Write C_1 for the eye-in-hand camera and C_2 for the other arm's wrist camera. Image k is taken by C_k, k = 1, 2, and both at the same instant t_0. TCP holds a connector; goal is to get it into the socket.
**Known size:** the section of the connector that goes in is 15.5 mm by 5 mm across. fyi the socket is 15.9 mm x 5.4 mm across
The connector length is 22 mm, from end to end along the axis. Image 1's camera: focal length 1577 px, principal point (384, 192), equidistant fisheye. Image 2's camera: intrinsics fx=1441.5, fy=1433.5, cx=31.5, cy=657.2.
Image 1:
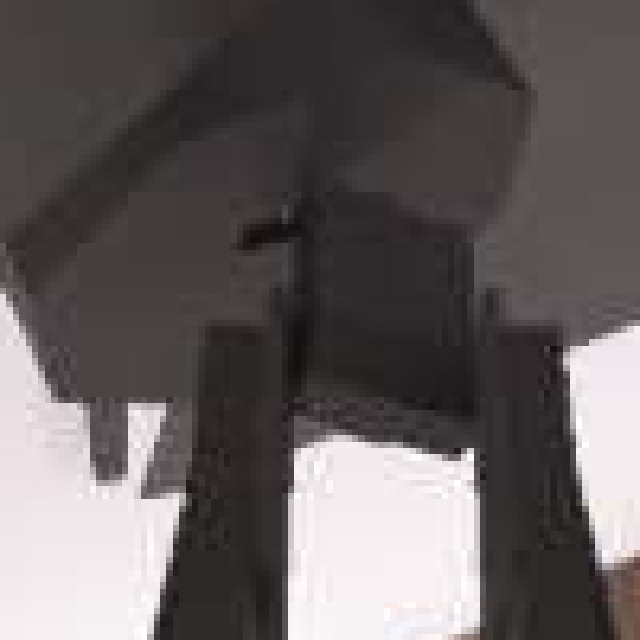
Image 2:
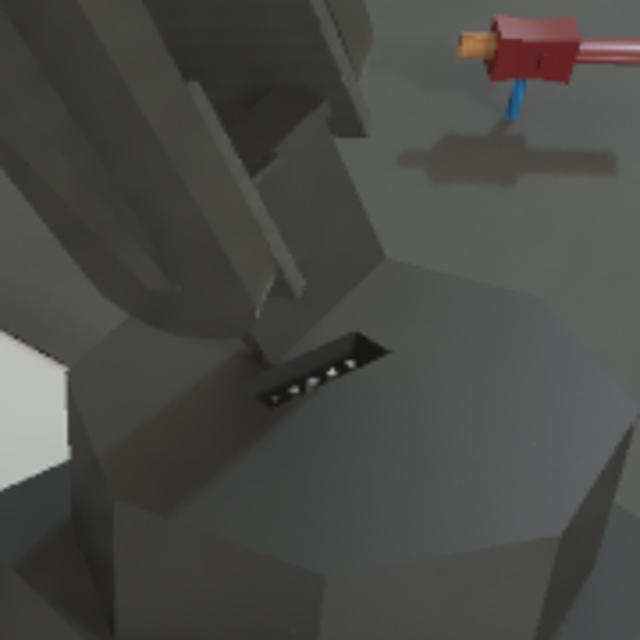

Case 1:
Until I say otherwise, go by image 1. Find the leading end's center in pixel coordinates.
(384, 219)

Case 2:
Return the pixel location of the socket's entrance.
(313, 222)

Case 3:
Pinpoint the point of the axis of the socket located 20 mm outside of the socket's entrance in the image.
(415, 397)

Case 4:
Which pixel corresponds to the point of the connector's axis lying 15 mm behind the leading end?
(384, 350)

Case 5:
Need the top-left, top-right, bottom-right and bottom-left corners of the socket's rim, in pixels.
(253, 216), (391, 193), (368, 227), (232, 252)

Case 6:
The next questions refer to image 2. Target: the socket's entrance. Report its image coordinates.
(314, 368)

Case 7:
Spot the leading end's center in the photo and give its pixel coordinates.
(313, 302)

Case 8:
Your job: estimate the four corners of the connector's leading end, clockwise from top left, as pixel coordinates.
(243, 344), (354, 237), (387, 258), (273, 368)

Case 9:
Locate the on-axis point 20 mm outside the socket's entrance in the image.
(332, 181)

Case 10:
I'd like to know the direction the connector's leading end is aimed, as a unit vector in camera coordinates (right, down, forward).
[0.47, 0.39, 0.80]

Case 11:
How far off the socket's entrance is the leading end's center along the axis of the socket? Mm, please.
4.0 mm

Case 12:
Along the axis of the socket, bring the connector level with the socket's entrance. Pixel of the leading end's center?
(310, 336)

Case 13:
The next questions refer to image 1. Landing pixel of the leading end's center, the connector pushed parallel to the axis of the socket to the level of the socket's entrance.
(364, 185)

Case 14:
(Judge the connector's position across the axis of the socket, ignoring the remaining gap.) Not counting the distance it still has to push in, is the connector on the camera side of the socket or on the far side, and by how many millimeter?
On the camera side, 1.2 mm.

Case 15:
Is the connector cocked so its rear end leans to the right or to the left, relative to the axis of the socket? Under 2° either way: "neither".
Left

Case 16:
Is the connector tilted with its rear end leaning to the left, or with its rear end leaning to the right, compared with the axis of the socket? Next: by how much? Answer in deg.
23.1° left

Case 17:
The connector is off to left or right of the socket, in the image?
Right

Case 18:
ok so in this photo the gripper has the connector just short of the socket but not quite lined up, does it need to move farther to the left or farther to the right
farther to the left

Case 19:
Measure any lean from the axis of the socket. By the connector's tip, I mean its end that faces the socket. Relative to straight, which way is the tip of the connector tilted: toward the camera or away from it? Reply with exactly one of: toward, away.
away

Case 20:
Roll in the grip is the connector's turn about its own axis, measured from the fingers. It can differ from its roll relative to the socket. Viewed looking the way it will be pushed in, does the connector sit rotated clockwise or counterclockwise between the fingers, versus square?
clockwise

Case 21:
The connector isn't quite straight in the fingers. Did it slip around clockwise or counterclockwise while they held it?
It slipped around clockwise, 27.6 degrees.

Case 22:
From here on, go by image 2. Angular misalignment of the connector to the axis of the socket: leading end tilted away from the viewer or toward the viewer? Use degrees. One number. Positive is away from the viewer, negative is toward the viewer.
22.9

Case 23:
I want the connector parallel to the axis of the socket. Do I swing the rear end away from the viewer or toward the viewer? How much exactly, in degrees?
22.9° away
